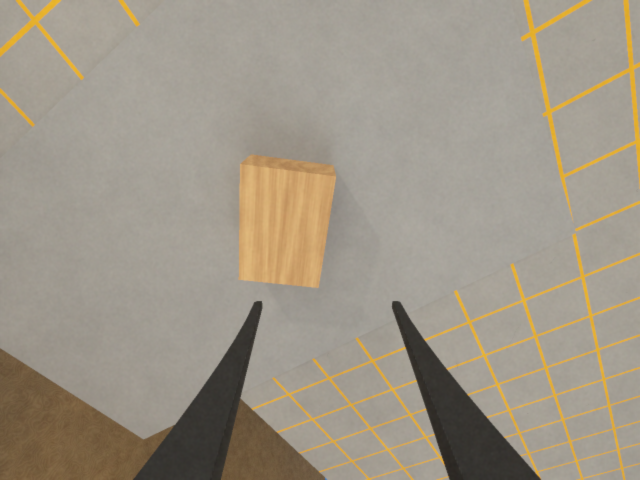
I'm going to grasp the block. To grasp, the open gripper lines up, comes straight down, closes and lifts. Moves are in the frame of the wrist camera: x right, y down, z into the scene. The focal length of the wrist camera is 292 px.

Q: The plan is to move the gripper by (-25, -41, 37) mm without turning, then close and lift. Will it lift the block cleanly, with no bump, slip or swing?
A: Yes.

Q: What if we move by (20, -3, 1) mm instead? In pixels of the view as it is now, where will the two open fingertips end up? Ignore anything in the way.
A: (297, 297) and (426, 297)
